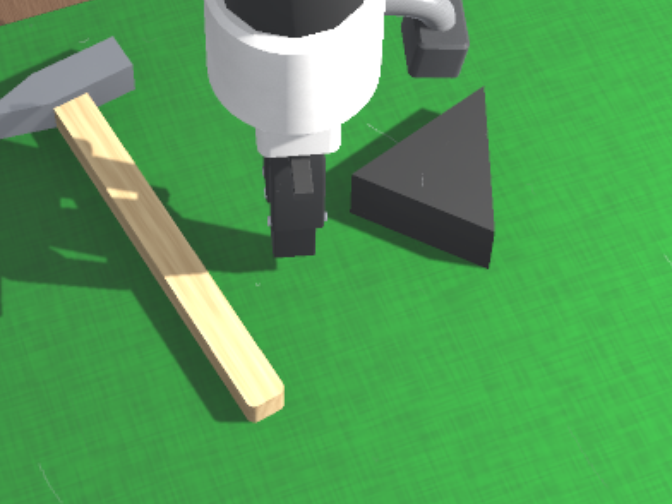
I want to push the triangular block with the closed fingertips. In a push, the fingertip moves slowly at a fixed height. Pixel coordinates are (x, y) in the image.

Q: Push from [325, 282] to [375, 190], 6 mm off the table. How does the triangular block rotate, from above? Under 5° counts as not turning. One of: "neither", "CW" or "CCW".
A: CW
